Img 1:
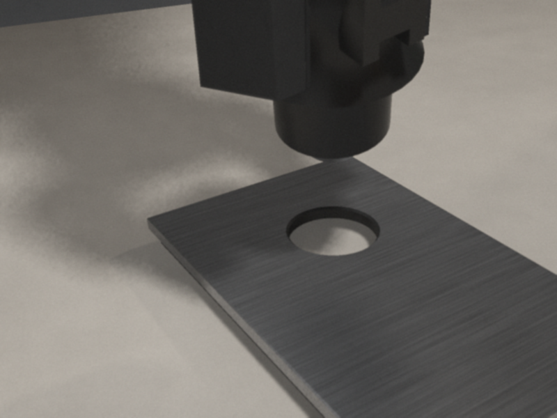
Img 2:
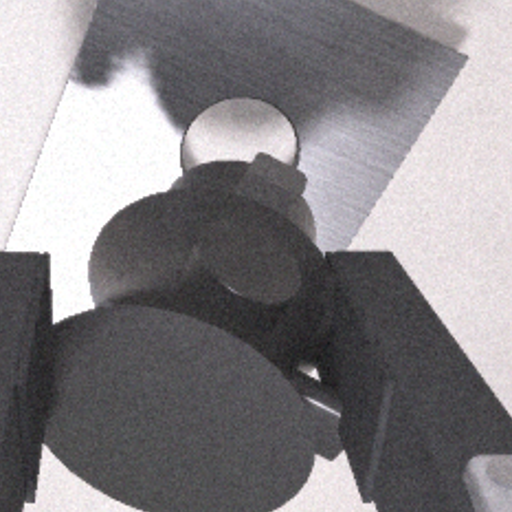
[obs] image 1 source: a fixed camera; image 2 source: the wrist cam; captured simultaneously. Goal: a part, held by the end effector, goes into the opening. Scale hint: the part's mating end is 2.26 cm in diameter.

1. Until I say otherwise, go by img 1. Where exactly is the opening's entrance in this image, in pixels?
(332, 229)

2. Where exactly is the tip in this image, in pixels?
(332, 143)

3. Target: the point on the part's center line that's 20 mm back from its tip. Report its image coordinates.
(331, 81)

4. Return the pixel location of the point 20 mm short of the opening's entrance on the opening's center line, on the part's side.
(332, 166)

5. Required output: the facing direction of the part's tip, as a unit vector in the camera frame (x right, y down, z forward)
[0.06, 0.69, 0.72]

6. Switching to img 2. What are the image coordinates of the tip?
(244, 208)

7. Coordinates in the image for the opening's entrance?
(239, 155)

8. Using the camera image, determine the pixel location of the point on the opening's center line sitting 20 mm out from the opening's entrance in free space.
(244, 192)

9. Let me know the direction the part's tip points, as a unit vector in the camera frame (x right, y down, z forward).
[0.31, -0.63, 0.72]

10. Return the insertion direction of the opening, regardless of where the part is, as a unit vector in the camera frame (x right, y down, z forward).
[0.06, -0.53, 0.84]

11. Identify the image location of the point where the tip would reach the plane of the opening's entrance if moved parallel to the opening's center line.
(237, 156)

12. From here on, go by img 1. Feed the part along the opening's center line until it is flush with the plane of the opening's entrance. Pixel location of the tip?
(332, 230)

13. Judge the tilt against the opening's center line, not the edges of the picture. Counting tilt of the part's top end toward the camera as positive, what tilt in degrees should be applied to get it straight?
-17°

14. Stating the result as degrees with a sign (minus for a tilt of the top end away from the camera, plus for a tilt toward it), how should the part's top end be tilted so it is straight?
-17°

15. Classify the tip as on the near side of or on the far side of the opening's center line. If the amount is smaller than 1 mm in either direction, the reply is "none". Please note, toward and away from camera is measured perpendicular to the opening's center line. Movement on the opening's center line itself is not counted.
none

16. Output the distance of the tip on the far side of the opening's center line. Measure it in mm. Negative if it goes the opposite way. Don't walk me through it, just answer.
-0.4

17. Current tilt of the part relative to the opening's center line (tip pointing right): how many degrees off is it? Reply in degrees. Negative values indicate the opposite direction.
0

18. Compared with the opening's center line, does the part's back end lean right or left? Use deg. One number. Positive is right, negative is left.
0

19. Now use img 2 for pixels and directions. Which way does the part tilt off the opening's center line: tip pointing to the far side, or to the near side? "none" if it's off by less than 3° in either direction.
near side
